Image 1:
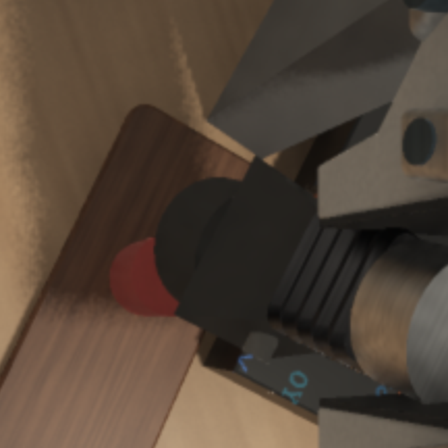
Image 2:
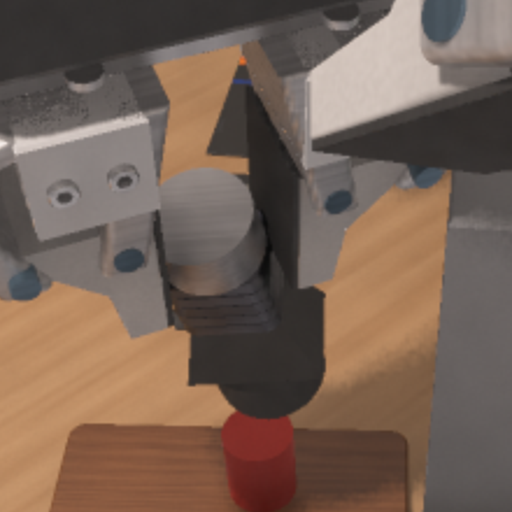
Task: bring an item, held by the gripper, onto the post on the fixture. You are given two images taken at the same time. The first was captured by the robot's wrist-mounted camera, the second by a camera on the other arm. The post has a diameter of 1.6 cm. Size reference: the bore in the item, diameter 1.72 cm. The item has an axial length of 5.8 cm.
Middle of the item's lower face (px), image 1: (215, 245)
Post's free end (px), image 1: (173, 274)
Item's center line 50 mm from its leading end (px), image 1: (418, 317)
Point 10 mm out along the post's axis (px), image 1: (189, 272)
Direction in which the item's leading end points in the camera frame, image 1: [-0.60, -0.24, 0.76]
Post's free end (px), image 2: (257, 432)
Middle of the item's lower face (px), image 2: (271, 369)
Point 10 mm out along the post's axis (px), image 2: (254, 403)
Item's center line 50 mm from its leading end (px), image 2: (209, 242)
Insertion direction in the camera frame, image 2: [0.02, 0.66, 0.75]
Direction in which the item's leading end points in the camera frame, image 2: [0.16, 0.42, 0.89]
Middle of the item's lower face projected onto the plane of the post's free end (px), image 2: (276, 430)
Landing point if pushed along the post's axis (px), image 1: (180, 253)

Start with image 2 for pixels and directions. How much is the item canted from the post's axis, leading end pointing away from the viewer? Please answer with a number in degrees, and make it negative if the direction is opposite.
15.0

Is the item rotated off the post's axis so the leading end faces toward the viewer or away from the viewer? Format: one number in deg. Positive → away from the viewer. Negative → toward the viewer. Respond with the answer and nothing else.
15.0

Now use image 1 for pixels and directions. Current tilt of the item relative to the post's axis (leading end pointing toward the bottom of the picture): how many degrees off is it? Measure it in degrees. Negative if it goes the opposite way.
-15.9

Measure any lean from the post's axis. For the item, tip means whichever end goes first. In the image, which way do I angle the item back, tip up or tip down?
Tip down

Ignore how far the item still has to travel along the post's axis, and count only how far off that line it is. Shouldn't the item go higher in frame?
No

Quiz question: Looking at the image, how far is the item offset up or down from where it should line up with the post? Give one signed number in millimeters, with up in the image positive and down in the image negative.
+4 mm
